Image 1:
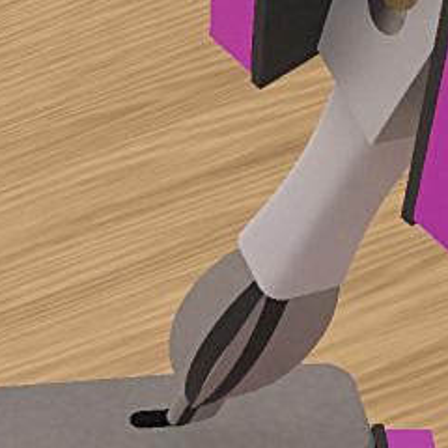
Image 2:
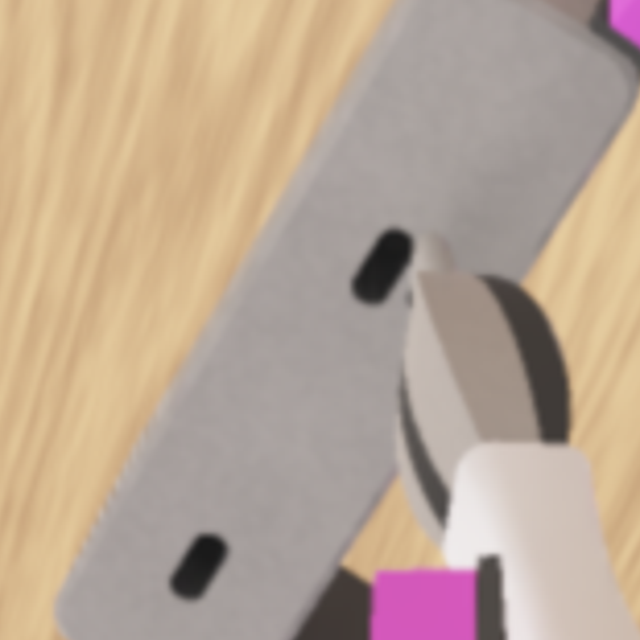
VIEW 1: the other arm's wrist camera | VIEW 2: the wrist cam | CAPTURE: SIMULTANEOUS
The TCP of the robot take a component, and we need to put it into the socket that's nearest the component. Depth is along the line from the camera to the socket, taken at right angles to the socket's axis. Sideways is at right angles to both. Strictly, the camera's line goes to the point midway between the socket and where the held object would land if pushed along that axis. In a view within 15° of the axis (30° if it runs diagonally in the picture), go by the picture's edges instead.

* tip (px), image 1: (191, 414)
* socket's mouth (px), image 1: (159, 418)
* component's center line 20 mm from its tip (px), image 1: (274, 285)
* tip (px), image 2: (426, 271)
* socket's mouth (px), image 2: (383, 267)
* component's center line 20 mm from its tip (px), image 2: (501, 469)
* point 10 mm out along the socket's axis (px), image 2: (339, 366)
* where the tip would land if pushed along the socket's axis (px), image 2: (434, 251)
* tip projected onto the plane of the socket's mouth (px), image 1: (190, 431)
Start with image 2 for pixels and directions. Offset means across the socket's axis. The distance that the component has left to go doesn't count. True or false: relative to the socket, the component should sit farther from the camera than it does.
True
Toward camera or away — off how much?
2 mm toward the camera.
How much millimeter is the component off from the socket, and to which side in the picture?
2 mm to the right
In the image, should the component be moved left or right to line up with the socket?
Left
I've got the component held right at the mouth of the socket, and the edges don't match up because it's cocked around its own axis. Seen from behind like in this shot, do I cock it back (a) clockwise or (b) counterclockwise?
a
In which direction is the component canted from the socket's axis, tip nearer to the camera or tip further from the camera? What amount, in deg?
further, 10°
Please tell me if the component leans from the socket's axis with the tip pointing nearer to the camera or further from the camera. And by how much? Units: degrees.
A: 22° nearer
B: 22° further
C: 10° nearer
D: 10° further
D
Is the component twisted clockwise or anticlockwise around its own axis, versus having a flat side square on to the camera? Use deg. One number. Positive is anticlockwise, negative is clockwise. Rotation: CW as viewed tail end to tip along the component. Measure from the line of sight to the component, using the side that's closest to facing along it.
-27
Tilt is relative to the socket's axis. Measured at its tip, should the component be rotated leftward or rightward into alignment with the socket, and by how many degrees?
Rightward, 19°
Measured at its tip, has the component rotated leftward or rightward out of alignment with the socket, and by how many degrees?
Leftward, 19°
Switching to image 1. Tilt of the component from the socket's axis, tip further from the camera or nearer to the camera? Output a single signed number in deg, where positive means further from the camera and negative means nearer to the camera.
16
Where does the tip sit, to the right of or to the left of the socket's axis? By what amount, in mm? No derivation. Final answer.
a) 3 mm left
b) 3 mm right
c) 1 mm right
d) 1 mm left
b
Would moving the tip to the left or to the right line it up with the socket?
left
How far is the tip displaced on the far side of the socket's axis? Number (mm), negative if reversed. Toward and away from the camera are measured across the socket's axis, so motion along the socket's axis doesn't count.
-1
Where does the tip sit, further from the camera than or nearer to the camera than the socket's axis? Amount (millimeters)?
nearer, 1 mm
